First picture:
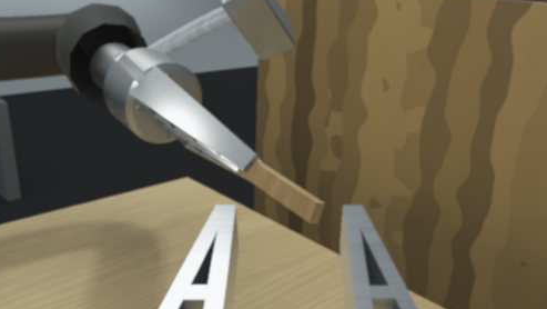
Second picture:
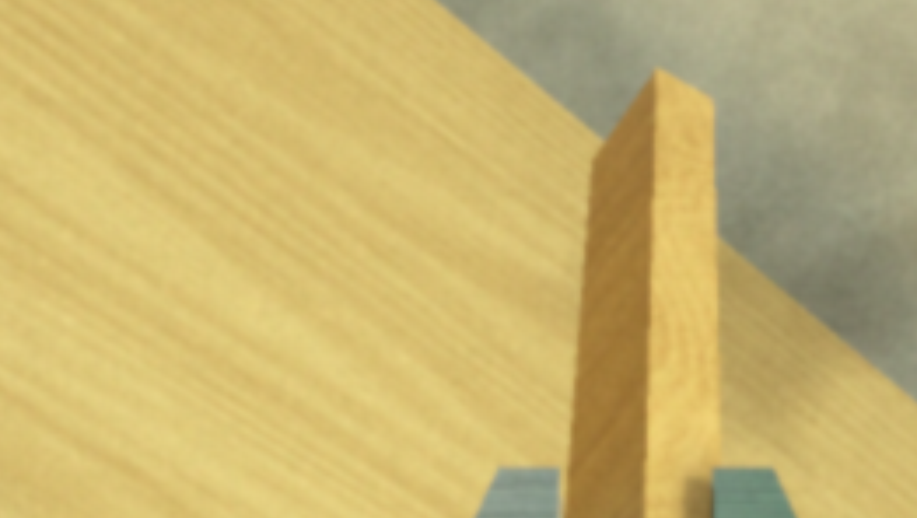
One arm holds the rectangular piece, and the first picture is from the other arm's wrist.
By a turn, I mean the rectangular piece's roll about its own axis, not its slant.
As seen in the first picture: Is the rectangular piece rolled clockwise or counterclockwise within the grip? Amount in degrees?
counterclockwise, 31.7°
